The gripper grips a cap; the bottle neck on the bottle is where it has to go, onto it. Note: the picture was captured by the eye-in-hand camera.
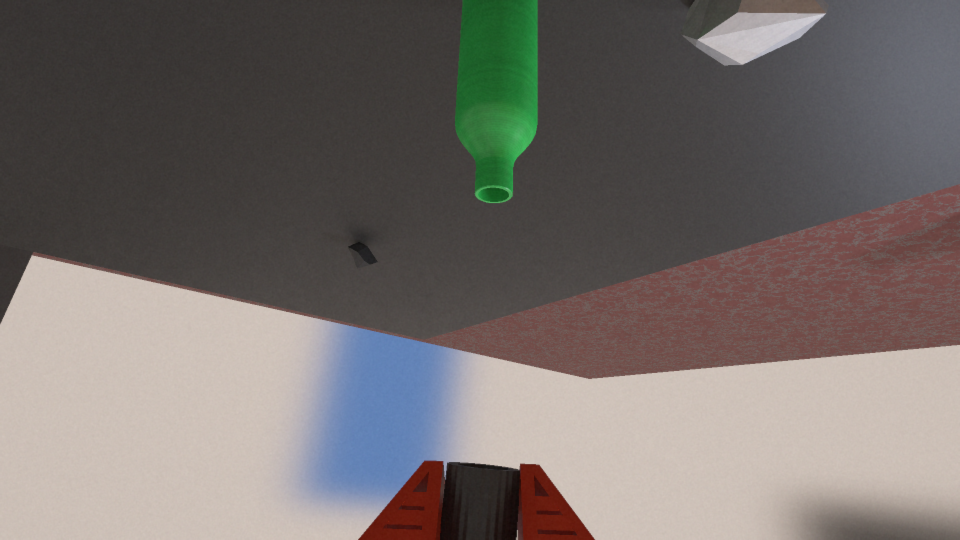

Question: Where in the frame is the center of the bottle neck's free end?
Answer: (493, 195)
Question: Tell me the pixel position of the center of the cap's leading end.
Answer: (483, 466)
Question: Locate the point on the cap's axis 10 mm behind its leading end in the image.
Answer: (480, 511)
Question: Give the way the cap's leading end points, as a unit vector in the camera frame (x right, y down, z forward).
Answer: [0.09, -0.95, 0.31]
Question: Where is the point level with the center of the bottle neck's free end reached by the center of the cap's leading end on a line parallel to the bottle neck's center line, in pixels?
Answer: (493, 195)
